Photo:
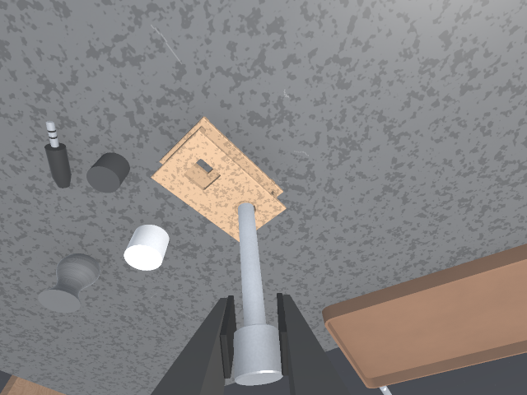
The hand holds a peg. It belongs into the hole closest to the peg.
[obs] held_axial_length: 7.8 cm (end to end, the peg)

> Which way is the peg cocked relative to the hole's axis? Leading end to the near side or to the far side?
Near side

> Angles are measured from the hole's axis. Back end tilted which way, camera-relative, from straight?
Away from the camera.

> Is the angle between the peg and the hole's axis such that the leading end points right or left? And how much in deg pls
Left, 4 degrees

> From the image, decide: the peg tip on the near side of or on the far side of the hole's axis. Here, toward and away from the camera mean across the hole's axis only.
Near side

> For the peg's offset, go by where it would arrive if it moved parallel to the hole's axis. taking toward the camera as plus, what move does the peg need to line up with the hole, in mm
-3.4 mm

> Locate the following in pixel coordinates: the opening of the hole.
(244, 209)

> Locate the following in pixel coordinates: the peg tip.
(245, 206)

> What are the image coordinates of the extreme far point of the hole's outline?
(244, 217)

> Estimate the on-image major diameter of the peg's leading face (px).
12 px

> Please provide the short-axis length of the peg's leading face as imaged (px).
8 px

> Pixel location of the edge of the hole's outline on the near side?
(245, 201)

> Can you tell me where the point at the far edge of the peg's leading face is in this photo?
(245, 210)

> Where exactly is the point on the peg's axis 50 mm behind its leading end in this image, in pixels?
(253, 298)

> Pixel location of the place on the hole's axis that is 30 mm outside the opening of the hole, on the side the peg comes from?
(244, 250)

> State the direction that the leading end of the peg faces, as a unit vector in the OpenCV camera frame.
[-0.10, -0.71, 0.70]

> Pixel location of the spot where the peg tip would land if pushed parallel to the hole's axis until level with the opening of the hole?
(245, 204)

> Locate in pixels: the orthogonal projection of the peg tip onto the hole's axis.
(244, 211)

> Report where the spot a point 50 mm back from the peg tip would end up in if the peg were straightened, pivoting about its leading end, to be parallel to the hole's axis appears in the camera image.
(244, 286)

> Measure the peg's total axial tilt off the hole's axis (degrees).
11 degrees
